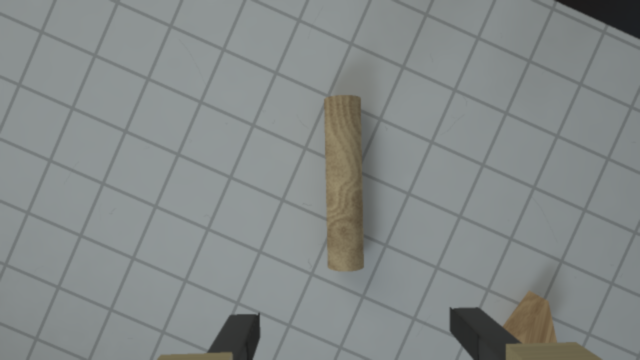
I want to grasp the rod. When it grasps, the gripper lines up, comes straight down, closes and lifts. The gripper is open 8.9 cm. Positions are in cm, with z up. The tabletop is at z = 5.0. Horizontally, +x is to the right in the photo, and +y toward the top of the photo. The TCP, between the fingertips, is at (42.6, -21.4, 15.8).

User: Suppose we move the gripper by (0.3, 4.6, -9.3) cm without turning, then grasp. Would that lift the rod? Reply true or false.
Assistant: true

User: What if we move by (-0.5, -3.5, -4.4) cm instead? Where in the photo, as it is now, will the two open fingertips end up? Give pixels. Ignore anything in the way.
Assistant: (264, 352) and (413, 347)

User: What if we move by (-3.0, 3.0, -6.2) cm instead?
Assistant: (228, 237) and (367, 233)

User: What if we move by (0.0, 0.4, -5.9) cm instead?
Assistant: (275, 278) and (415, 274)

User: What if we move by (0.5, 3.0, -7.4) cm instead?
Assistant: (284, 233) and (416, 229)

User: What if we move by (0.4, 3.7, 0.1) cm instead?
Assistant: (269, 246) and (459, 241)

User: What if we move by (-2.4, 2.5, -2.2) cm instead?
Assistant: (221, 259) and (389, 255)
